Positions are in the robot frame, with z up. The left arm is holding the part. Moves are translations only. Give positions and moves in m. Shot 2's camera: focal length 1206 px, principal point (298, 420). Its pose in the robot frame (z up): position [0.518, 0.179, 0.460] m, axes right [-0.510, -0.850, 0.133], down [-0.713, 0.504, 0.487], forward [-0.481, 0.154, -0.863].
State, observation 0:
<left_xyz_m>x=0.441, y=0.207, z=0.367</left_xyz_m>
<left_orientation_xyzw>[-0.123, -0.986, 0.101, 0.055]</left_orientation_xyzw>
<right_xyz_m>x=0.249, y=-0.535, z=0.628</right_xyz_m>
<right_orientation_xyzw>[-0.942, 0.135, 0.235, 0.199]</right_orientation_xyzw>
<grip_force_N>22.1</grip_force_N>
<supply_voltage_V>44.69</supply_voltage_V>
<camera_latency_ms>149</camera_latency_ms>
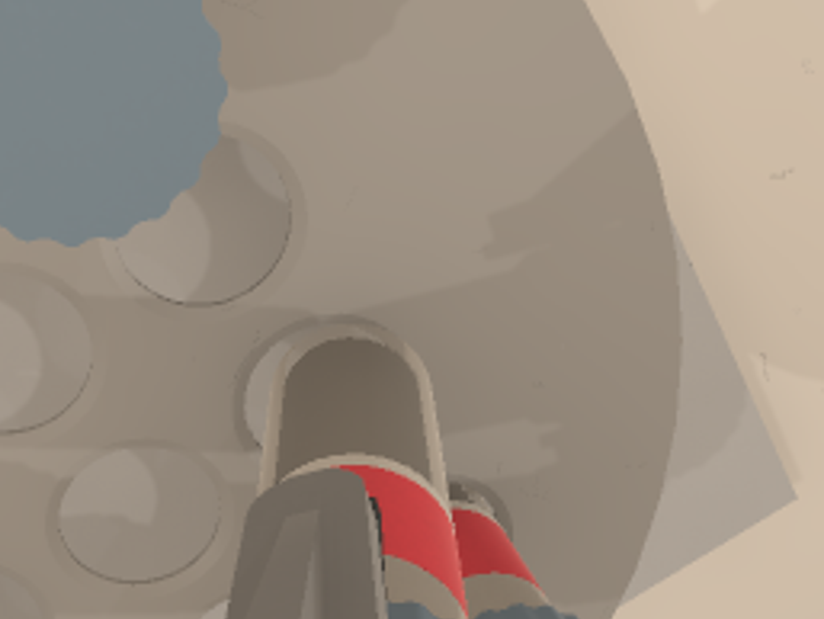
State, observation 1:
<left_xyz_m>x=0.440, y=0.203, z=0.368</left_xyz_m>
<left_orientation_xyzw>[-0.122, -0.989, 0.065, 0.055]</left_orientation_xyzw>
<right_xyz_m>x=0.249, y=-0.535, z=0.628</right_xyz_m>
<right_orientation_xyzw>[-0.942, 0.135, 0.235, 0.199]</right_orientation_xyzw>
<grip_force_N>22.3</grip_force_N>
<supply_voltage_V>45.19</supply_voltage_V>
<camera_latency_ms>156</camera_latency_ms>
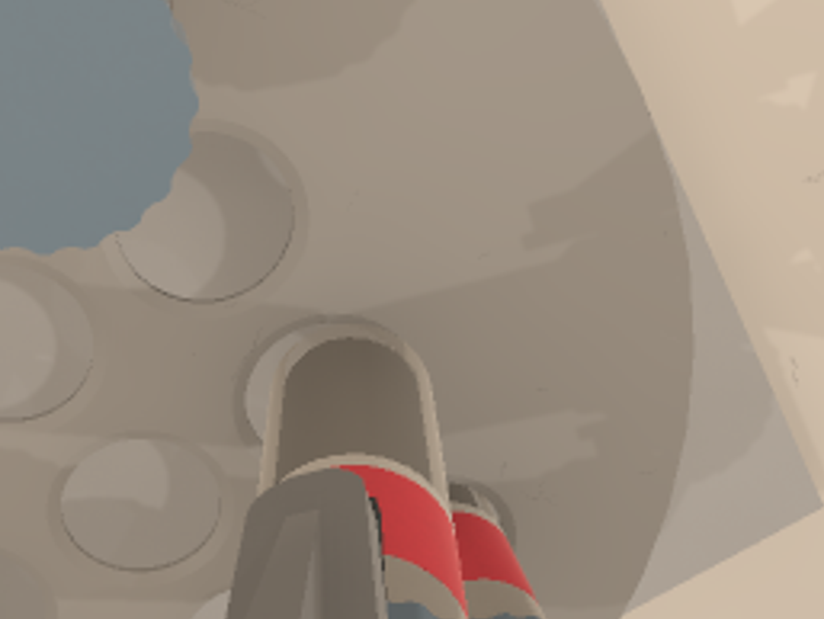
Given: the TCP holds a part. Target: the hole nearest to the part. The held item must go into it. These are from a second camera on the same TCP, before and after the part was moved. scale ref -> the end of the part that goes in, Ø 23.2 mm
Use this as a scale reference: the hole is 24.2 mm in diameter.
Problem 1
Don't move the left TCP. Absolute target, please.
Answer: x=0.440, y=0.203, z=0.368
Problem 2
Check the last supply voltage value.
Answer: 45.19 V
